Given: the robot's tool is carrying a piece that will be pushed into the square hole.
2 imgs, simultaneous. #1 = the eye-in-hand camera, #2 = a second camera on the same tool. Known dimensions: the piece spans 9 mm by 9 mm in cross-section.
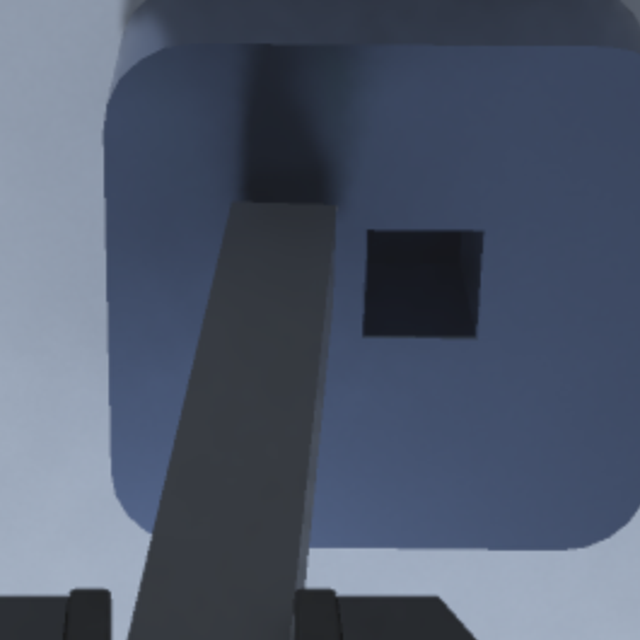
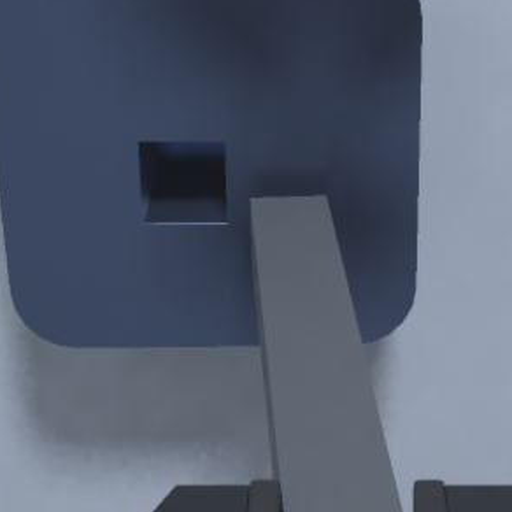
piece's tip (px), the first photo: [283, 252]
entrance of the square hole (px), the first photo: [423, 284]
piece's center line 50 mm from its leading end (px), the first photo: [235, 542]
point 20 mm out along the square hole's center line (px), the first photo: [440, 381]
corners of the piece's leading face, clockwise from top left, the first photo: [231, 201], [336, 205], [333, 301], [230, 298]
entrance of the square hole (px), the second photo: [183, 183]
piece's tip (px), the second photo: [288, 232]
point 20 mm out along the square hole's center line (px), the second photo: [169, 246]
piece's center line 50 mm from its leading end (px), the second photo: [323, 440]
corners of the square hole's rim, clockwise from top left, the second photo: [137, 142], [224, 142], [227, 222], [143, 223]
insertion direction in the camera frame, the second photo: [-0.03, -0.45, 0.89]
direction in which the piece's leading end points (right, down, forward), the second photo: [-0.10, -0.44, 0.89]
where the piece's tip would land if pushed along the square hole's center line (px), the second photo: [289, 219]
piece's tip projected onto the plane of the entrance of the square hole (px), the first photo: [282, 233]

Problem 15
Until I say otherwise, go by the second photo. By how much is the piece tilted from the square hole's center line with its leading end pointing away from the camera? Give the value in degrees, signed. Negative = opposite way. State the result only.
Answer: 0.6

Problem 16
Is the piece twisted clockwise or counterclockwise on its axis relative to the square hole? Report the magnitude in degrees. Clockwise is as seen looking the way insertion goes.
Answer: 0.0 degrees

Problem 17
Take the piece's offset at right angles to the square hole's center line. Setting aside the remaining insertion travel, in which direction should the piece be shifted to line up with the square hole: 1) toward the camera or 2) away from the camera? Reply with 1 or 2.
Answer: 1

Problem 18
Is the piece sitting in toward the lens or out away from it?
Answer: out

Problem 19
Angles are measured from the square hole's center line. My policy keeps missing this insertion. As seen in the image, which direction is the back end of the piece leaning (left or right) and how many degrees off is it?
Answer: Right, 4.0 degrees

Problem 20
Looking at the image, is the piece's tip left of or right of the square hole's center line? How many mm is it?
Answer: right, 13 mm

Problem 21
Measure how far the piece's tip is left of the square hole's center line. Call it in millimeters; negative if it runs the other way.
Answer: -13
